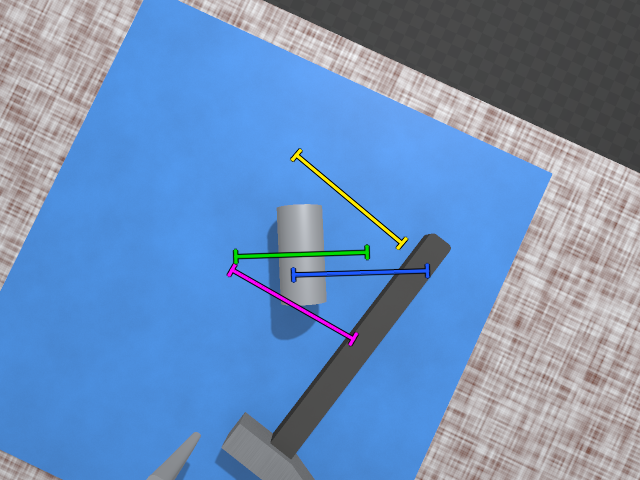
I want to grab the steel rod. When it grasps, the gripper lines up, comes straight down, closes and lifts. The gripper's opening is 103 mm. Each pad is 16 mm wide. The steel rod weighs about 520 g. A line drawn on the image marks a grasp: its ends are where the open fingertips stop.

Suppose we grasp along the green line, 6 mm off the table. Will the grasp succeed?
Yes.
